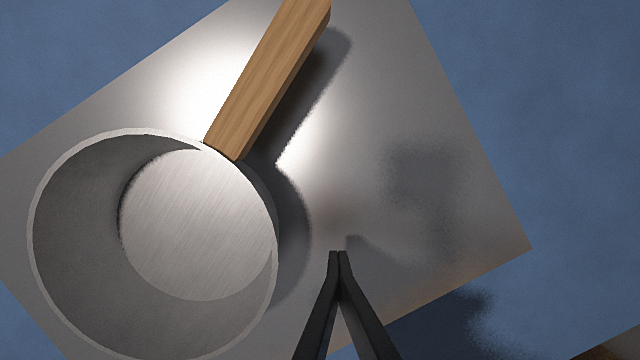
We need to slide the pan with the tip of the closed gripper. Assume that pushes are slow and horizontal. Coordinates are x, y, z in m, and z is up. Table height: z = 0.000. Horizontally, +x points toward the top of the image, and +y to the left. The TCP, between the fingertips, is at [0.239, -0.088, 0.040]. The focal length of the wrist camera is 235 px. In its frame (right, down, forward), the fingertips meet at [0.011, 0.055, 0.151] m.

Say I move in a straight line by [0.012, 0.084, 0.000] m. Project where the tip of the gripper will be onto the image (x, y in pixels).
[205, 247]

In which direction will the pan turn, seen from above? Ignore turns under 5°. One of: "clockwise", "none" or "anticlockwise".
none

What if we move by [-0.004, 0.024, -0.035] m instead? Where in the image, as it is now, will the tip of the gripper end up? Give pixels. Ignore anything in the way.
[304, 247]
